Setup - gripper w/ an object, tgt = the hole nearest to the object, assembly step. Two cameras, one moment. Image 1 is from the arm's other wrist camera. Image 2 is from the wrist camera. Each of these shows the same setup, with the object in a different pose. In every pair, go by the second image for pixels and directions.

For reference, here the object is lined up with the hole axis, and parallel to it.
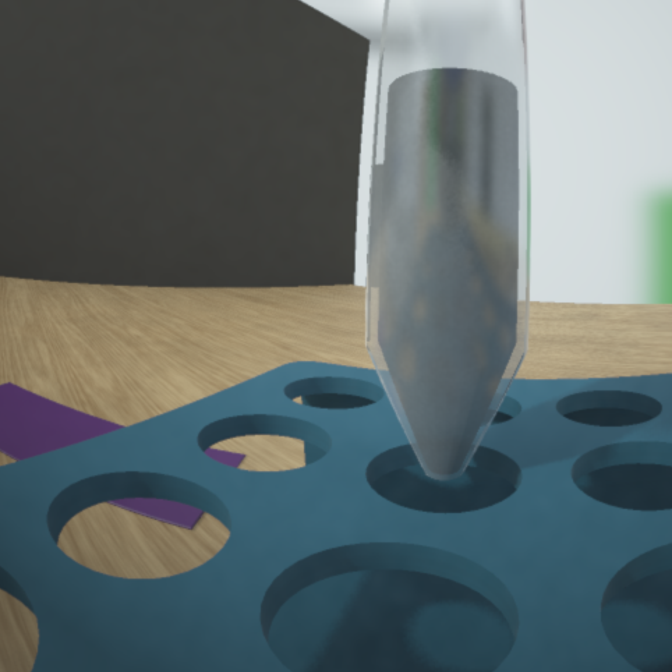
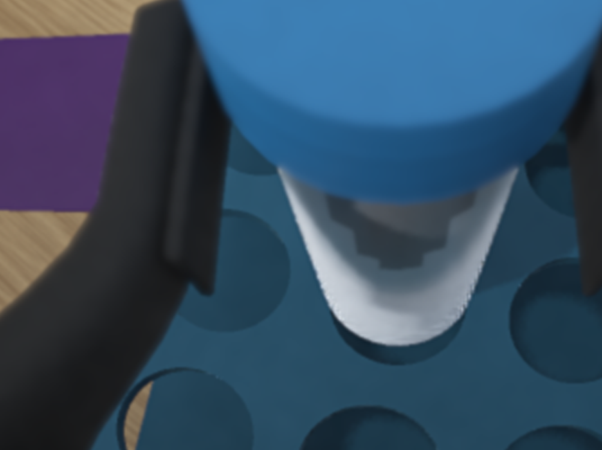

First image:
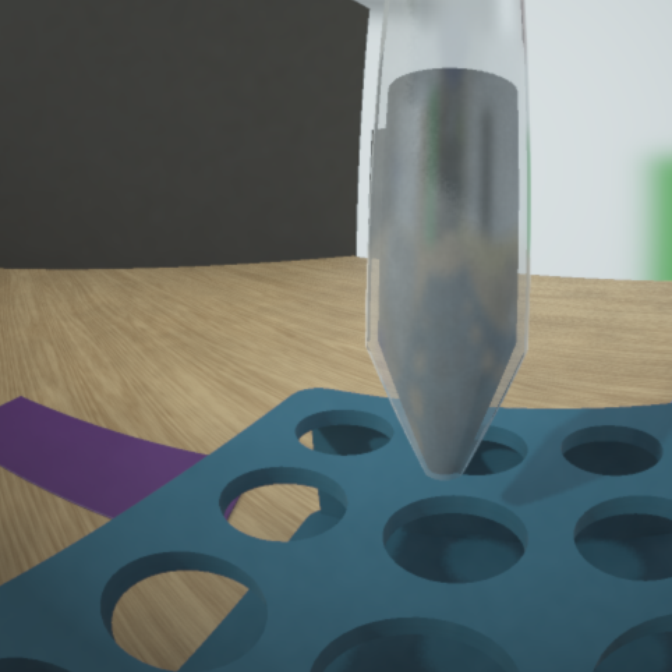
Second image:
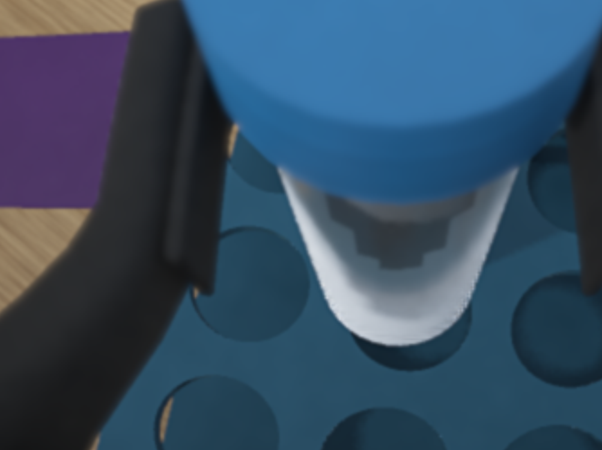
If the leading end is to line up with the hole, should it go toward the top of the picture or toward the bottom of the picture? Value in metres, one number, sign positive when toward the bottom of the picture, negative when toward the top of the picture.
0.0005

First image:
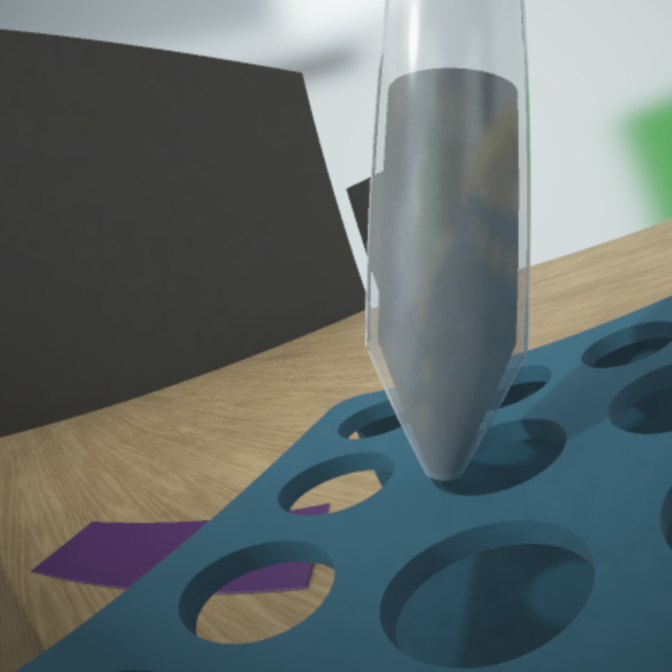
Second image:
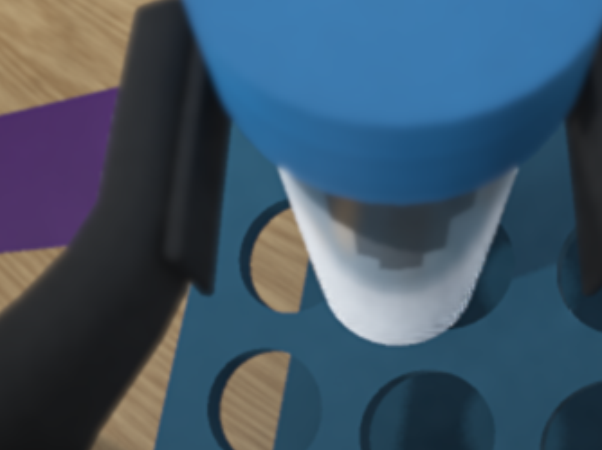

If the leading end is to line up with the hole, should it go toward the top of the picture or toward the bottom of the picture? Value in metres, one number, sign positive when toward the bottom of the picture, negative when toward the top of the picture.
-0.0068

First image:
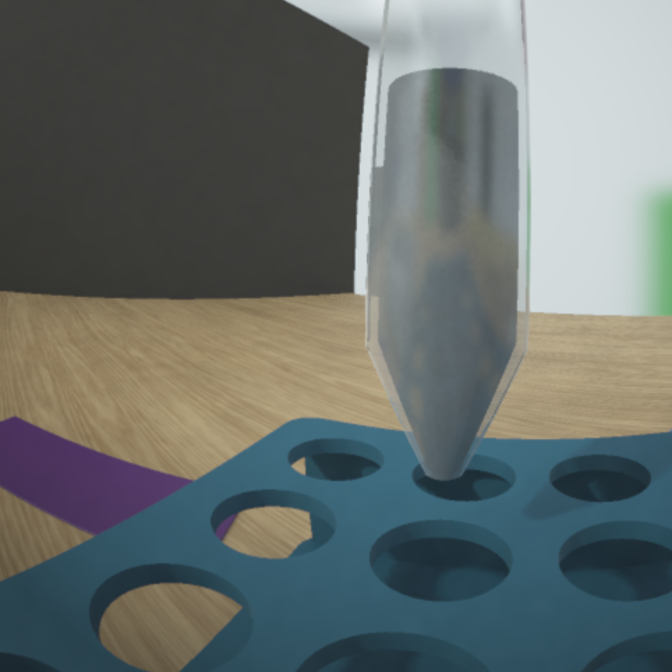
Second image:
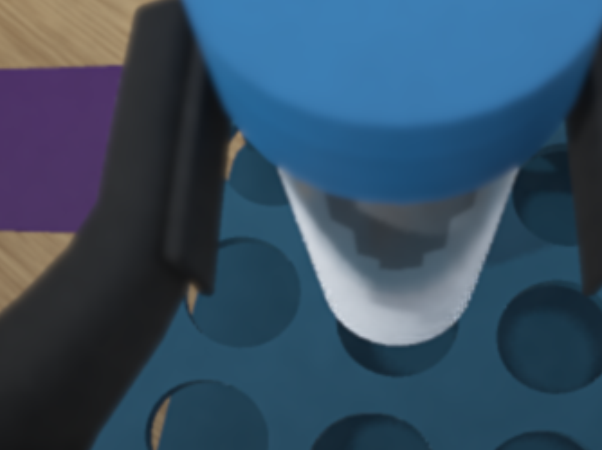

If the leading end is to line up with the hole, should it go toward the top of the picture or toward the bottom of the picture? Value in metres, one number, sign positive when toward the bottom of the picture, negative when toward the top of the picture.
-0.0002

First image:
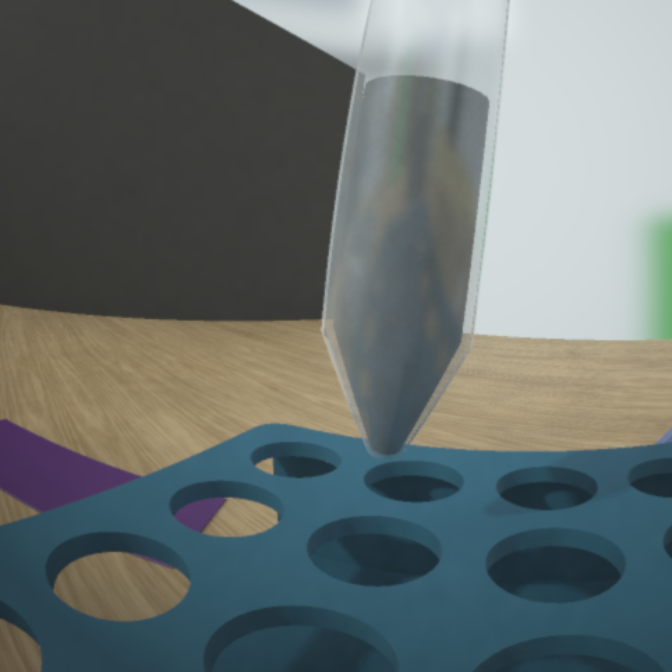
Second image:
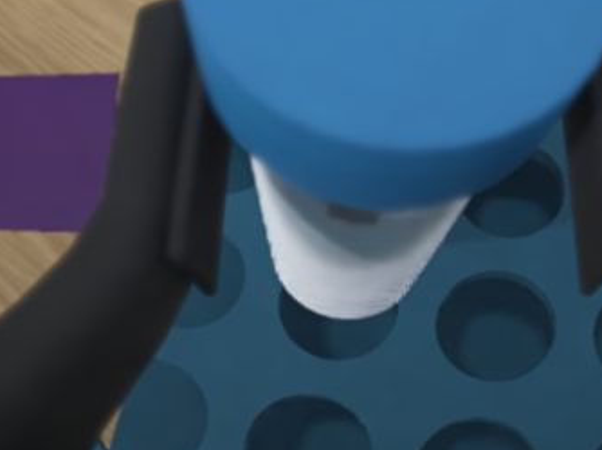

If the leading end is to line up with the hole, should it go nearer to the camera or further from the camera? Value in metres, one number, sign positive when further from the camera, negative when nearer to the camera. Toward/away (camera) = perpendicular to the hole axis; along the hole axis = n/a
-0.0001

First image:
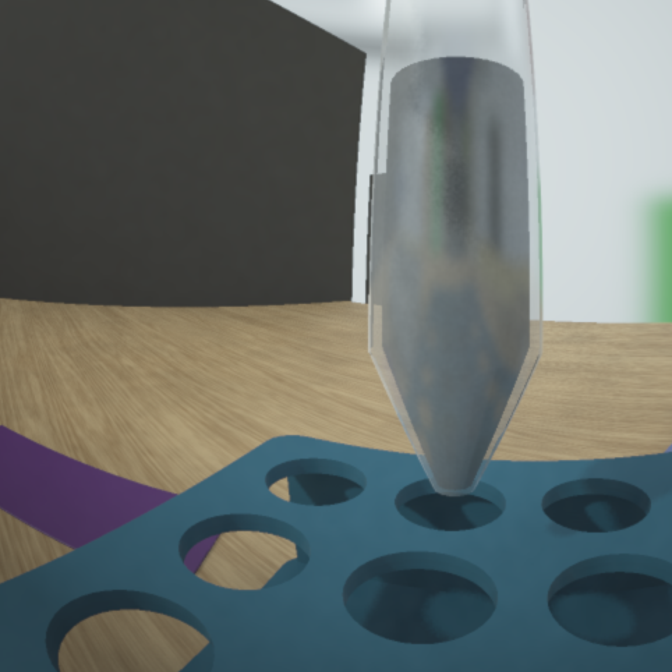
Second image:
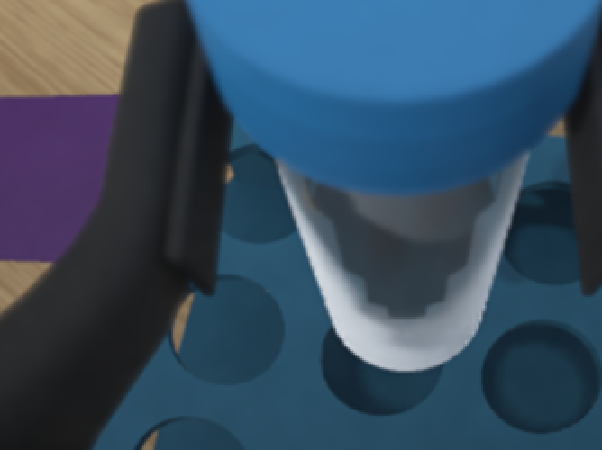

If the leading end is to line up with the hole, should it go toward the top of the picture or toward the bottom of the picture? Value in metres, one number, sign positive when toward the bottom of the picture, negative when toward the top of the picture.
0.0019
